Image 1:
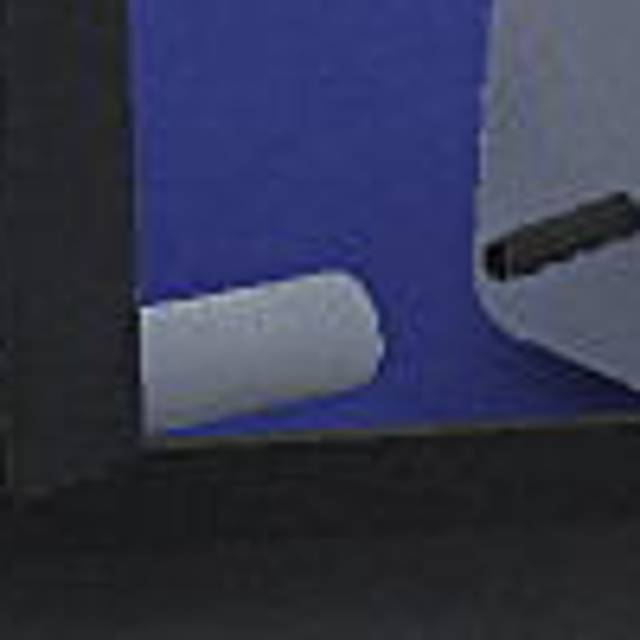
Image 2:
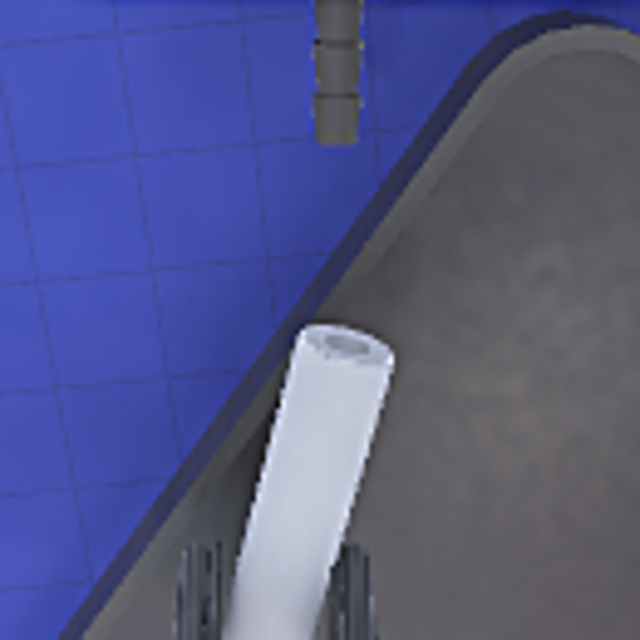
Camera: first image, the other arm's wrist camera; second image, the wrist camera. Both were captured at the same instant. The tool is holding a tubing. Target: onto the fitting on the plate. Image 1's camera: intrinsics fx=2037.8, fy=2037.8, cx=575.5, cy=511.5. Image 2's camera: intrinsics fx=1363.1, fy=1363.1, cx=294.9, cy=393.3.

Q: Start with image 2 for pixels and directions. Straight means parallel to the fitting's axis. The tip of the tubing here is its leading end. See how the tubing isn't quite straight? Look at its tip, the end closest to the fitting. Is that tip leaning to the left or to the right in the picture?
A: Right
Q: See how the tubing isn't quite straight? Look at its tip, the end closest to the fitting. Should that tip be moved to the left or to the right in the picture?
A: Left
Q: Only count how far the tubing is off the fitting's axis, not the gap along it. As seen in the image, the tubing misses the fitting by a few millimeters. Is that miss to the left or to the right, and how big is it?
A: To the right, 1.7 mm
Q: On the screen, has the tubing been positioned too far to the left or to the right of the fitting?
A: It has been positioned too far to the right.
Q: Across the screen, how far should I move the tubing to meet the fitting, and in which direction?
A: 1.7 mm to the left
